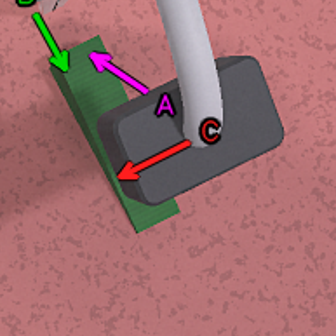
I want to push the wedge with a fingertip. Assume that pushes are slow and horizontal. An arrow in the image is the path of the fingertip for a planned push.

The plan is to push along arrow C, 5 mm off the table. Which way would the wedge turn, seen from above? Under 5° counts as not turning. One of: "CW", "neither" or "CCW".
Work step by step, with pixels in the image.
The push goes from (187, 143) to (120, 176).
In the image, it goes mostly left.
The center of mass is at (105, 115).
The push's line passes below the center of mass.
Pushing left, below the center of mass, turns it clockwise.
Answer: CW
